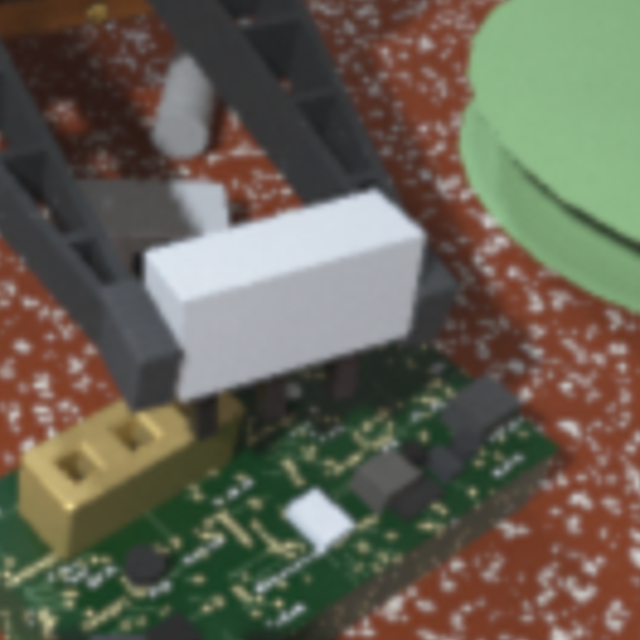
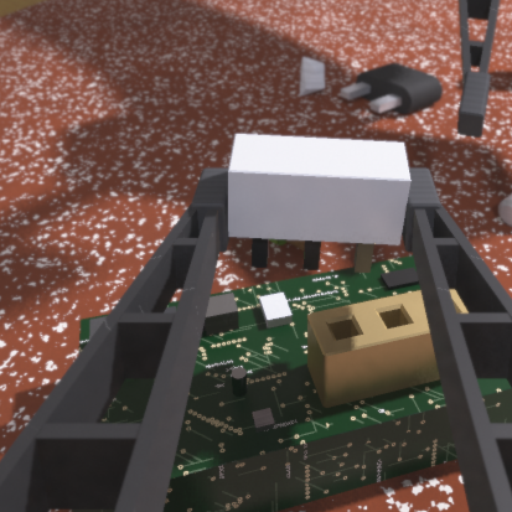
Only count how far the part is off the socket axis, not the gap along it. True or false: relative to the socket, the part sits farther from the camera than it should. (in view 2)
True
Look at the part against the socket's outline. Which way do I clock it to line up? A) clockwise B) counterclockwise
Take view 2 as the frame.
B
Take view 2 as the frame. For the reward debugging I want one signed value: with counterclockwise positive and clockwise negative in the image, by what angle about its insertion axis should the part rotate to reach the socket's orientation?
17°
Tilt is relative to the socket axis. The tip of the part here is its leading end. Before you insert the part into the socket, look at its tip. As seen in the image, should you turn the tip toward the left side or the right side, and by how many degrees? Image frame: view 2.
The right side, 4 degrees
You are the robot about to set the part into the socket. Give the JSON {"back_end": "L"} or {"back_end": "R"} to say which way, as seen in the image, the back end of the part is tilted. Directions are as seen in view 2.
{"back_end": "R"}
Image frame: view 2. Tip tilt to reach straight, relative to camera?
10° toward the camera.
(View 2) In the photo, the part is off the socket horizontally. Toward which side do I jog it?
The right side
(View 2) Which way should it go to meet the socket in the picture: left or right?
Right
